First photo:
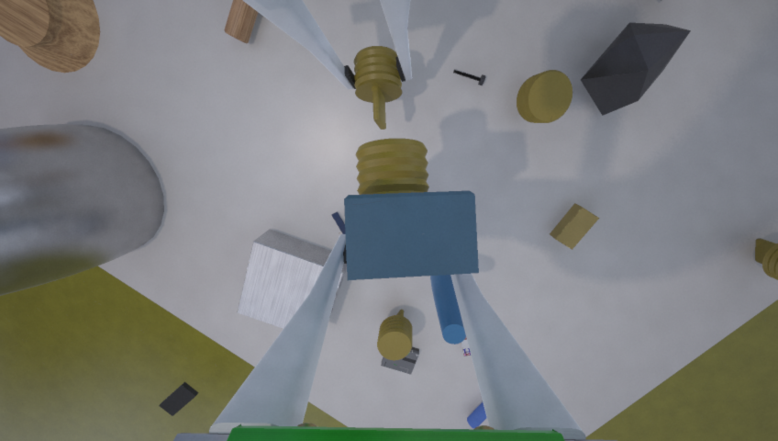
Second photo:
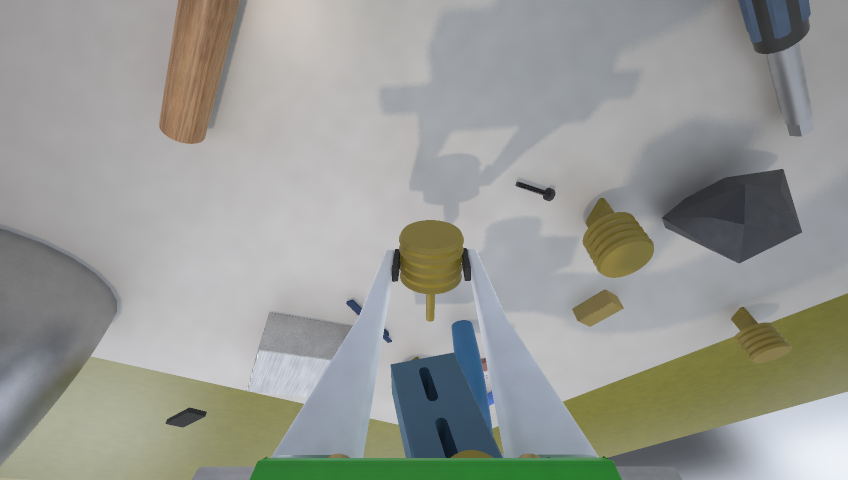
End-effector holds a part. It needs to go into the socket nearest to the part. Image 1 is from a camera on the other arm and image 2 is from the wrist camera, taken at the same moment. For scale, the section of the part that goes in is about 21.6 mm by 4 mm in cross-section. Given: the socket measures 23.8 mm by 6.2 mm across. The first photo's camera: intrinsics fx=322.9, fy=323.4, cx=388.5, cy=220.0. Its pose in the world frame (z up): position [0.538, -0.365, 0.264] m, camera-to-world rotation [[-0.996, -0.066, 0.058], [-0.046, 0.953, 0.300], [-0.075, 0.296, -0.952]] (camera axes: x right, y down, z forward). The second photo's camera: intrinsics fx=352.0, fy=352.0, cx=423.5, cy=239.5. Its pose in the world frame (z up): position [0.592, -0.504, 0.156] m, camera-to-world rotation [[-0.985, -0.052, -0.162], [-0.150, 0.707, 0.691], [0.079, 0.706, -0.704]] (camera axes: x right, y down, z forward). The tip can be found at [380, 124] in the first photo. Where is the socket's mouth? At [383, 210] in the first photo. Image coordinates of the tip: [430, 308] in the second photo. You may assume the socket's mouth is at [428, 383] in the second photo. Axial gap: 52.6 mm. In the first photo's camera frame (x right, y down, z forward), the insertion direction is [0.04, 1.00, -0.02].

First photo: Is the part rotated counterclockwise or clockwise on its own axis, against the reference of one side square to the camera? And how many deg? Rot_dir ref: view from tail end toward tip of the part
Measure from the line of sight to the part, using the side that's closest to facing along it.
11.7 degrees clockwise
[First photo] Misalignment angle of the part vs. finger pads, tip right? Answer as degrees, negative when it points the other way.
-1.6
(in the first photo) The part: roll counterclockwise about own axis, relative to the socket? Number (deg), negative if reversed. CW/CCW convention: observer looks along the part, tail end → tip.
-15.2
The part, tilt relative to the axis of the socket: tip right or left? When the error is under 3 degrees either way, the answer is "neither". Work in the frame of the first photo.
neither
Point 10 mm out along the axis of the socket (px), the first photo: [382, 194]
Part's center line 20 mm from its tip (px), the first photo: [378, 92]
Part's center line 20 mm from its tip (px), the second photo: [430, 273]
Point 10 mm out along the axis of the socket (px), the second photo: [428, 370]
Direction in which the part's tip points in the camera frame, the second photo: [-0.01, 0.89, 0.45]
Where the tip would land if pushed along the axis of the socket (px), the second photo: [428, 384]
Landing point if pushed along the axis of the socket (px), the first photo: [383, 210]
